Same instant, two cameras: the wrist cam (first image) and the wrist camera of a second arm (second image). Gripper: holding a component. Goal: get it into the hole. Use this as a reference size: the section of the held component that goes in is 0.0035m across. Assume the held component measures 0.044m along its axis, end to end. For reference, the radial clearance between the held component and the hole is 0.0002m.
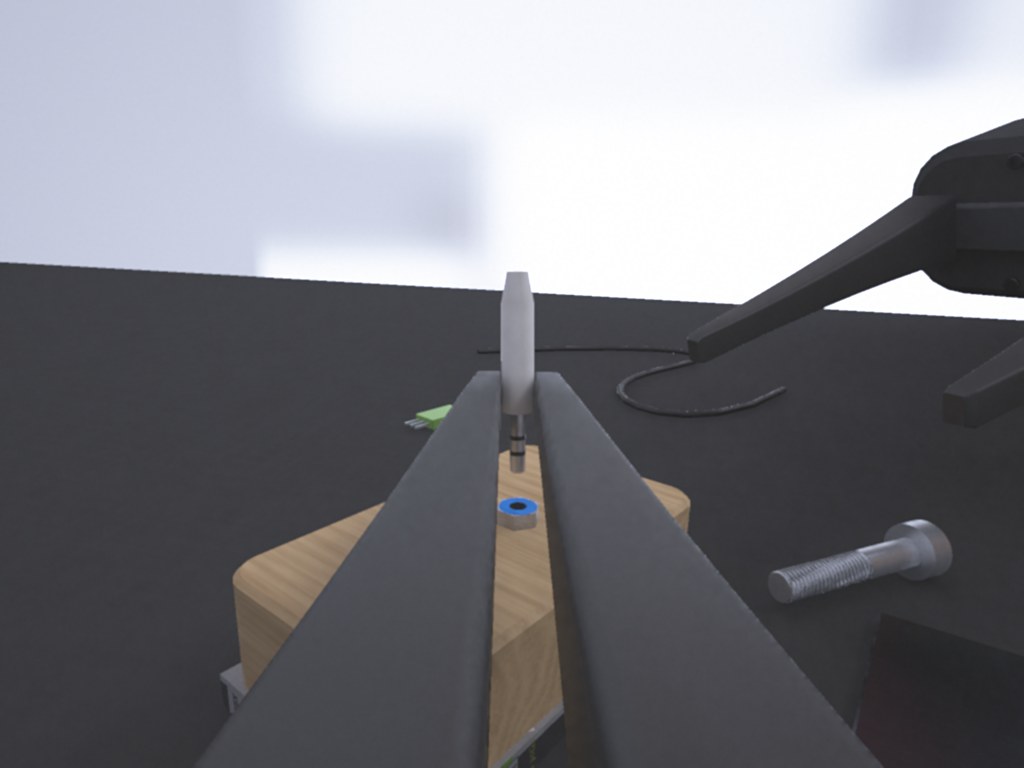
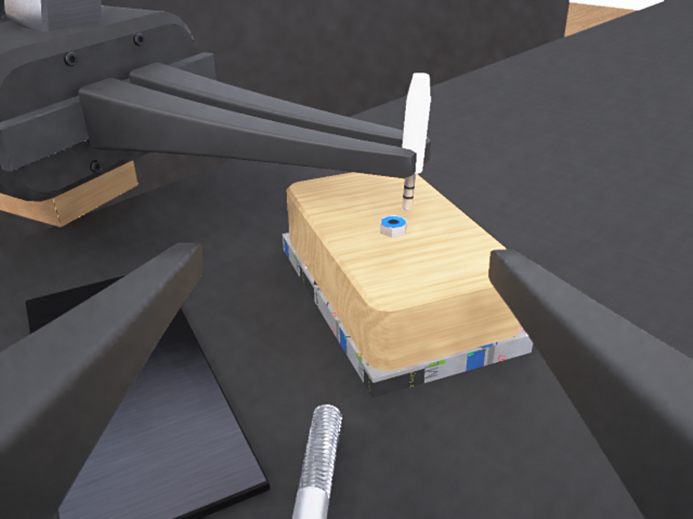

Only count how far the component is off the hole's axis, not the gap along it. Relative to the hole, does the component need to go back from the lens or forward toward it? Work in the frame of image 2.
Back from the lens, 2 mm.

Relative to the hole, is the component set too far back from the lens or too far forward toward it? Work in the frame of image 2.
Too far forward toward the lens, 2 mm.

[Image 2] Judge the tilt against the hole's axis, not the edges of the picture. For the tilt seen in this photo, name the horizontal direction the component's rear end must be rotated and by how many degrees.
Left, 4°

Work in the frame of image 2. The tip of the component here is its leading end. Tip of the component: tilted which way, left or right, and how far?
4° to the left
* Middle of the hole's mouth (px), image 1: (517, 506)
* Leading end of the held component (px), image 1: (517, 472)
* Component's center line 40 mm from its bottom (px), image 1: (517, 288)
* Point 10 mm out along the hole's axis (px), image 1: (519, 463)
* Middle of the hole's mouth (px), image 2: (393, 221)
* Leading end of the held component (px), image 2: (406, 208)
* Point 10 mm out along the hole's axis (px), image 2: (394, 194)
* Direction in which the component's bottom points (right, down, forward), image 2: [-0.05, 0.85, 0.53]
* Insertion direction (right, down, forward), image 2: [0.02, 0.85, 0.52]
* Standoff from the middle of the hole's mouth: 6 mm
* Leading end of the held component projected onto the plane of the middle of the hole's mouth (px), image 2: (406, 224)
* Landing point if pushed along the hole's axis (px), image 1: (517, 497)

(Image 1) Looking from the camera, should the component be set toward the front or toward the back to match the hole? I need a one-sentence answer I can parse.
It should be set toward the front.

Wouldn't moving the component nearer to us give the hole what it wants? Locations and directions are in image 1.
Yes
